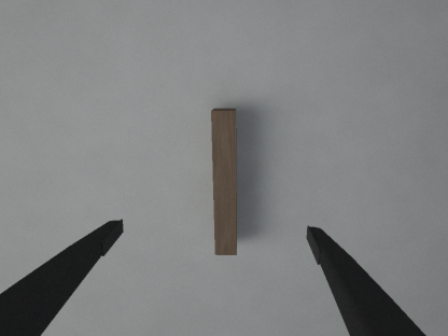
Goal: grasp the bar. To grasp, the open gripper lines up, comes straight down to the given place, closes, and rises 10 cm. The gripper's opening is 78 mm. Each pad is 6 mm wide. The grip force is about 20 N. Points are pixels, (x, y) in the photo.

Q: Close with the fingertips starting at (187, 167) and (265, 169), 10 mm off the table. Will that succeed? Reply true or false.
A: true
